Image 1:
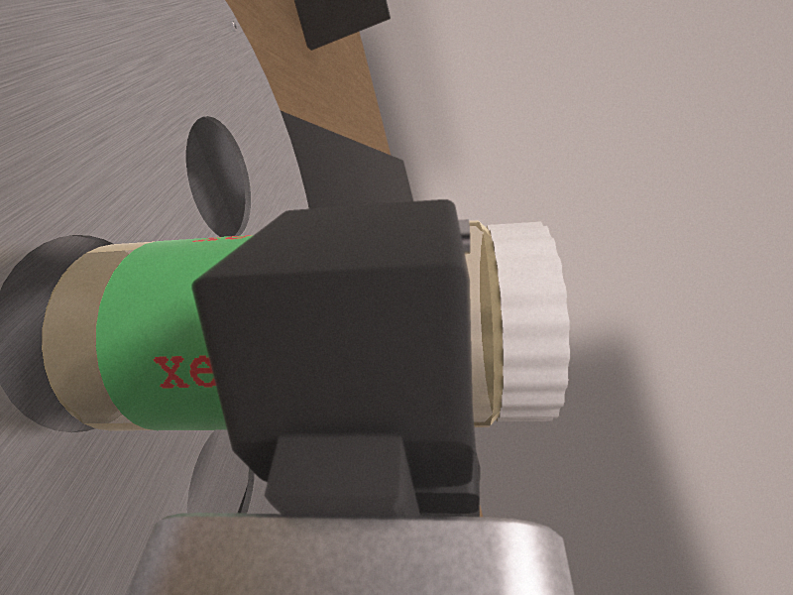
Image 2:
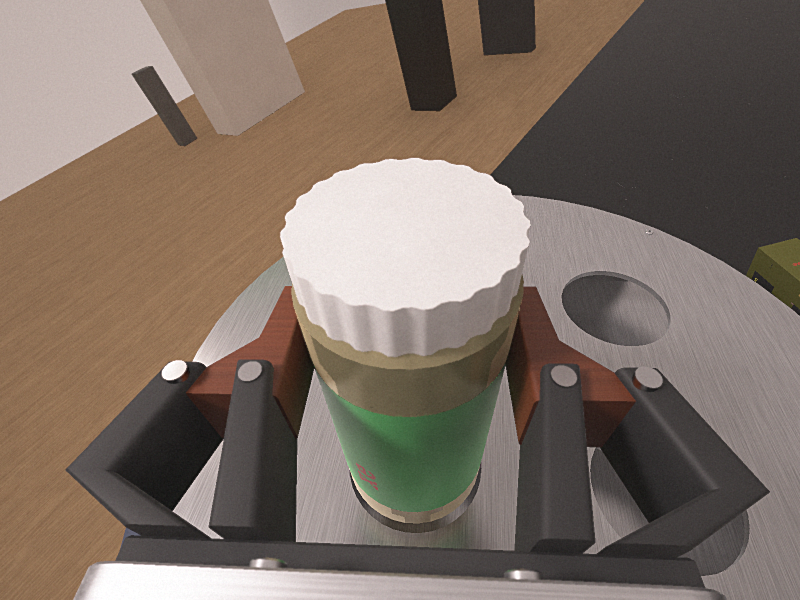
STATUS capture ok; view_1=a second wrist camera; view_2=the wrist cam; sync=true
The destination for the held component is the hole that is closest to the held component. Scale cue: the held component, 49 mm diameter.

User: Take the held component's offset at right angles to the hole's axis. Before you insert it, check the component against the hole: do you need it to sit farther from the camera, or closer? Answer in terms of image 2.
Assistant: Farther

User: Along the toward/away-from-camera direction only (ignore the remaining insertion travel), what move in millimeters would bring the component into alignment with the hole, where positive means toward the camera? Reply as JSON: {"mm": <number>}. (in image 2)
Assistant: {"mm": -1.9}
